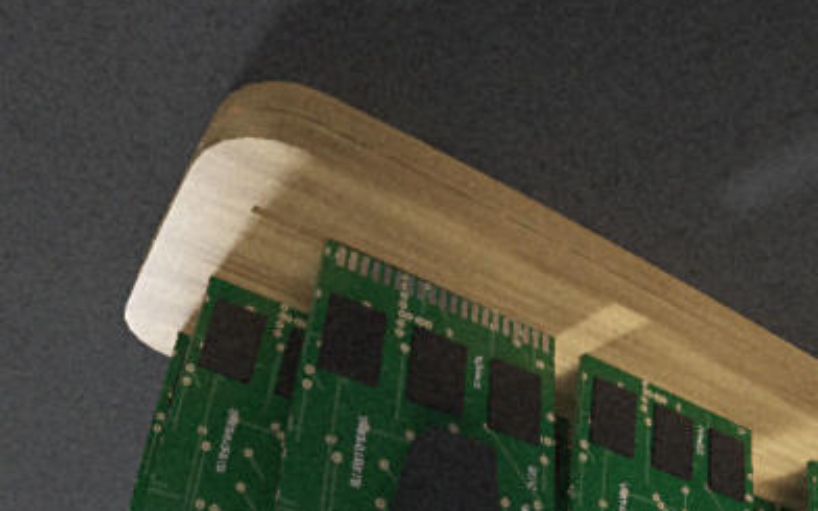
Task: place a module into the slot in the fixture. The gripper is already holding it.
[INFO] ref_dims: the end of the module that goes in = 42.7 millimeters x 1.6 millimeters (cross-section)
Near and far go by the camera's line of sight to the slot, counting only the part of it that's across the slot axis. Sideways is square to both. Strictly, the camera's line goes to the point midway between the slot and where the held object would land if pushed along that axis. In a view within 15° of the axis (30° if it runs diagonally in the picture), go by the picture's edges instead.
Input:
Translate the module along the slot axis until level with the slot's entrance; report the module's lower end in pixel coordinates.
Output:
(445, 289)
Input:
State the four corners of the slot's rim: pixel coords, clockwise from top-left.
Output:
(254, 204), (494, 311), (487, 316), (249, 211)
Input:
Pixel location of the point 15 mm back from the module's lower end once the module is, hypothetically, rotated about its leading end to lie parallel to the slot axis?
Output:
(430, 373)
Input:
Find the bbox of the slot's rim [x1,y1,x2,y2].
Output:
[249, 204, 494, 316]
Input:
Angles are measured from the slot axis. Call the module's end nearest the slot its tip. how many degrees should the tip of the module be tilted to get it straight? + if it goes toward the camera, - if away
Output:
+5°
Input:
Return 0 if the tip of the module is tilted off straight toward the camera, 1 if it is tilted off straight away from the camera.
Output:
1
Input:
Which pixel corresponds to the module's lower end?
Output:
(445, 292)
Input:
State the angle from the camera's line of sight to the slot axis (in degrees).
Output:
55
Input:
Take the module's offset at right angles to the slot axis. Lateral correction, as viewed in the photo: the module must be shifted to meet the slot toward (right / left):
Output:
Left
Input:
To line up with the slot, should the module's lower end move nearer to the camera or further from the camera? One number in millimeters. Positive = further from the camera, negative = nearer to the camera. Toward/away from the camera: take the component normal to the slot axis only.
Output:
-3.5
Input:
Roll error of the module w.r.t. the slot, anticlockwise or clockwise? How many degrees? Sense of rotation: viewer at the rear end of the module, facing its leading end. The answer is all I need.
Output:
0 degrees
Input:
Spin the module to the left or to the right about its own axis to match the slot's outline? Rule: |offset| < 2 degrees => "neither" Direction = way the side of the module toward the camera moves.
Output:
neither
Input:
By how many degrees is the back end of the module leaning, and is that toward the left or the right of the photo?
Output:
3°, toward the right.
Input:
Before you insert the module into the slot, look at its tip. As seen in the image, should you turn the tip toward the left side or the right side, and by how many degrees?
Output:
The right side, 3 degrees
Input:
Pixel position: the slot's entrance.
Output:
(376, 262)
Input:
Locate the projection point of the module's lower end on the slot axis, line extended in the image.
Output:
(375, 265)
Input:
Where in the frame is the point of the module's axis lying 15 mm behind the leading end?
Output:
(437, 370)
